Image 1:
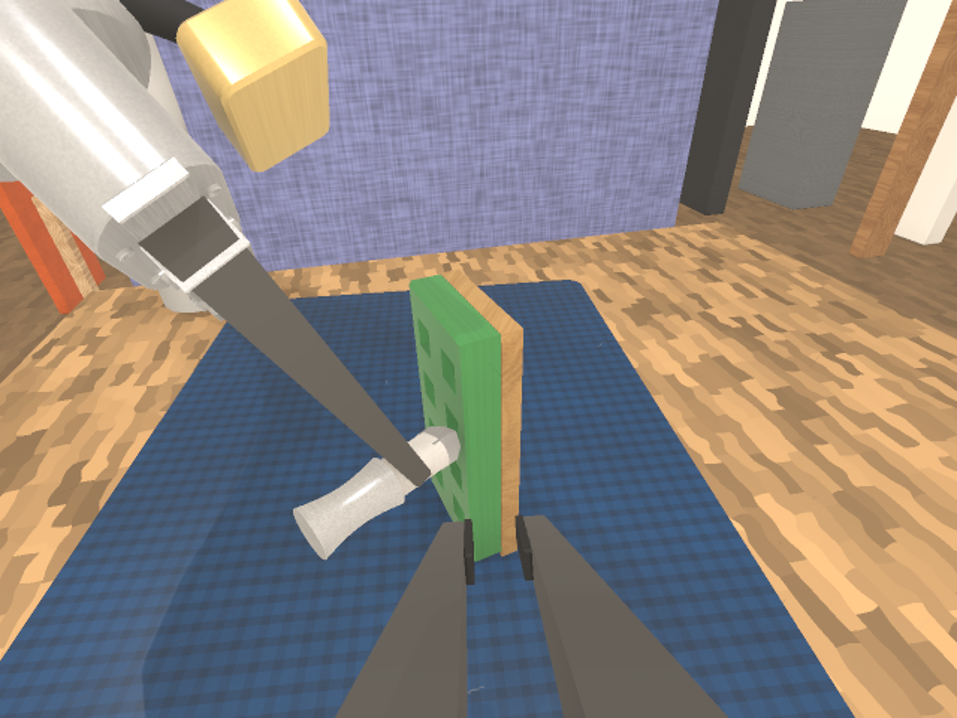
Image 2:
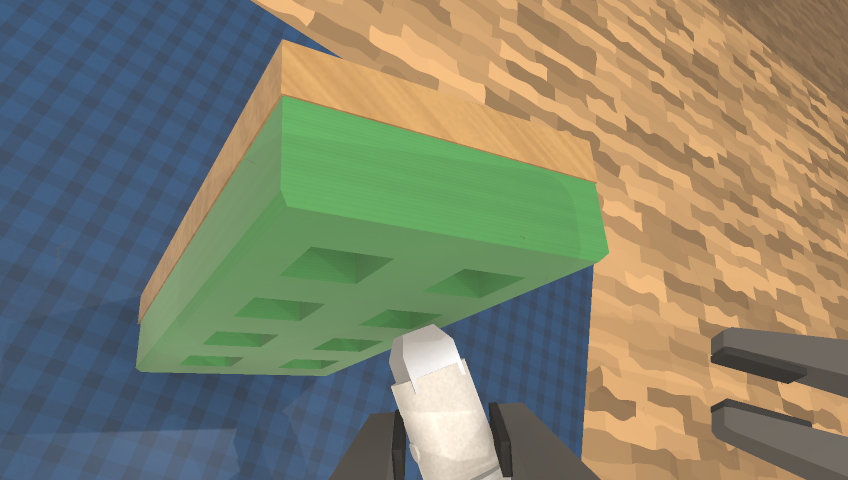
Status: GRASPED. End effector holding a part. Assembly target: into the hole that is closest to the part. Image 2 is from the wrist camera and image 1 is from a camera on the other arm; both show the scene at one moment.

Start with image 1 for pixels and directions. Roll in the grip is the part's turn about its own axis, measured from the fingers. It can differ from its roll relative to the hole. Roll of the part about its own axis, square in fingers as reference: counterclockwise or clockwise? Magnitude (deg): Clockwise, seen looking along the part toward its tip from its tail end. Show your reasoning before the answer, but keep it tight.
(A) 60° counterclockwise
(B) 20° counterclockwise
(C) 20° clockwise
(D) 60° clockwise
Across its tip, its midline runs from (450,428) to (454,444)
Square in the fingers, that would run from (448,428) to (456,444)
So it's rolled about 20° clockwise
So: C

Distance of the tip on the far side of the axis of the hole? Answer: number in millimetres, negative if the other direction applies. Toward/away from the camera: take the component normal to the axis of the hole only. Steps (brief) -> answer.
Image 1: tip at (452,436), hole at (452,425)
Image 2: tip at (413,331), hole at (400,320)
Let g be the gap along the axis, d the offset away from image 1's camera, and s the offset downward in image 1
s ≈ 4.5 mm
In image 1 it looks 1.3 mm out along the axis: 0.97 g + 0.25 d = 1.3
In image 2 it looks 2.8 mm across the axis (right is positive): -0.98 d + 0.21 s = 2.8
Solving: g = 1.8 mm, d = -1.9 mm
So: -1.9

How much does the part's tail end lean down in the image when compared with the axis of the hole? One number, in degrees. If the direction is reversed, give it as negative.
15

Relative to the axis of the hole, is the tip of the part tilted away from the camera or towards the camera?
away

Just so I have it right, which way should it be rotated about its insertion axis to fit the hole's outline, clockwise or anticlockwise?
Clockwise

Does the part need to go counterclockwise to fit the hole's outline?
No

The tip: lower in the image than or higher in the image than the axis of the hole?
lower

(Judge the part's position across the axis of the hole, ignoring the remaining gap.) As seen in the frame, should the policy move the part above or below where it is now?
Above

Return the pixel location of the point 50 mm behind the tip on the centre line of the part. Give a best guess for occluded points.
(346,509)

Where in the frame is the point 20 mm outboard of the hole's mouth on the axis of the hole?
(405,439)

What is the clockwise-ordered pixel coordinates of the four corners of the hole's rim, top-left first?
(445,402), (457,421), (459,447), (447,427)

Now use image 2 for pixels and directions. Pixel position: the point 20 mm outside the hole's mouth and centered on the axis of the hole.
(405,414)

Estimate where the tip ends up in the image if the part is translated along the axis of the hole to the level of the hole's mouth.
(412,323)

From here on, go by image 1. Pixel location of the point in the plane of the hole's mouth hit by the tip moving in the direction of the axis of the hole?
(456,435)

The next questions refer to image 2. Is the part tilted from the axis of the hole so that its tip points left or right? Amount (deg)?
left, 16°

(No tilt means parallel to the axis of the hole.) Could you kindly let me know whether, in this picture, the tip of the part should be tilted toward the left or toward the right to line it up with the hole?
The tip should be tilted toward the right.
